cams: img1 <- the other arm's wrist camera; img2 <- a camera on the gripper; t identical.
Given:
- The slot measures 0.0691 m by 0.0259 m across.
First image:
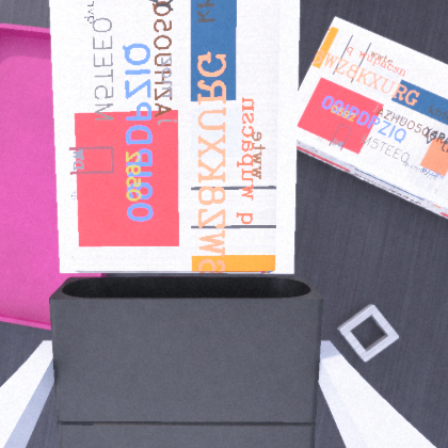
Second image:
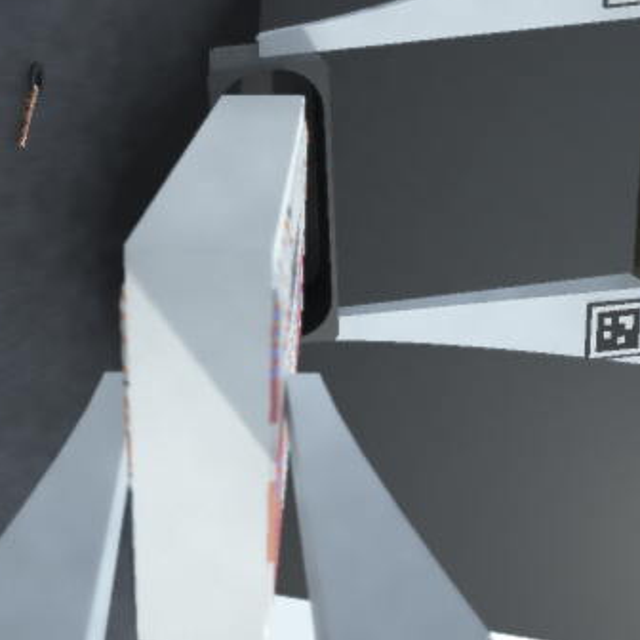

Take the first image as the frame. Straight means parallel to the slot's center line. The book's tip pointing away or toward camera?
toward
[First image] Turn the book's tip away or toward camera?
away
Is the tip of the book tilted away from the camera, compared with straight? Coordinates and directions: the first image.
No
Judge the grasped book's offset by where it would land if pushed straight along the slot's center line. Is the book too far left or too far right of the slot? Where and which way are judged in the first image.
left
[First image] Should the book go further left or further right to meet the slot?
right
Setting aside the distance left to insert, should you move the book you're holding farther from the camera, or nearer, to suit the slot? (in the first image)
Nearer
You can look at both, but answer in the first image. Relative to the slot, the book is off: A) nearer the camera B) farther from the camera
B
